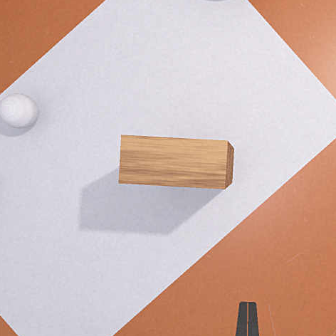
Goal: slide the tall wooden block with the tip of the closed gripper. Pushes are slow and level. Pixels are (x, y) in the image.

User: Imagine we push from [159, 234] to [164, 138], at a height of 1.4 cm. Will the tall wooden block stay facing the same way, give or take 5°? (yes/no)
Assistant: no
